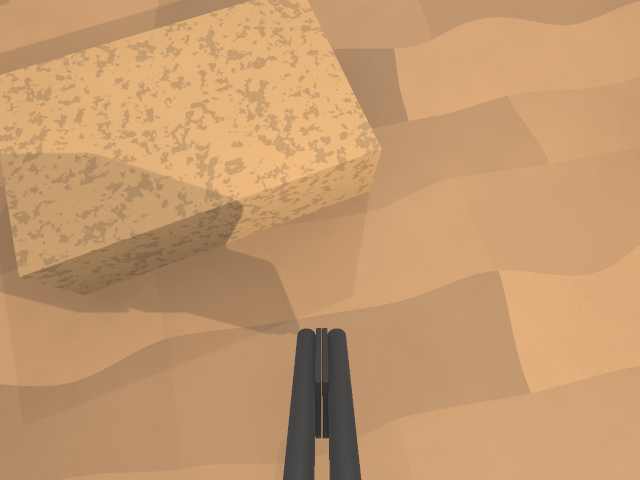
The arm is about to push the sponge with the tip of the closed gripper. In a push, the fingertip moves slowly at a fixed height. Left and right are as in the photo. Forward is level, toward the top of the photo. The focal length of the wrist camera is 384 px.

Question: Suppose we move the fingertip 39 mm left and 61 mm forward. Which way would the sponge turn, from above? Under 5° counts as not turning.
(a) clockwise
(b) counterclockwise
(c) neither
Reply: c
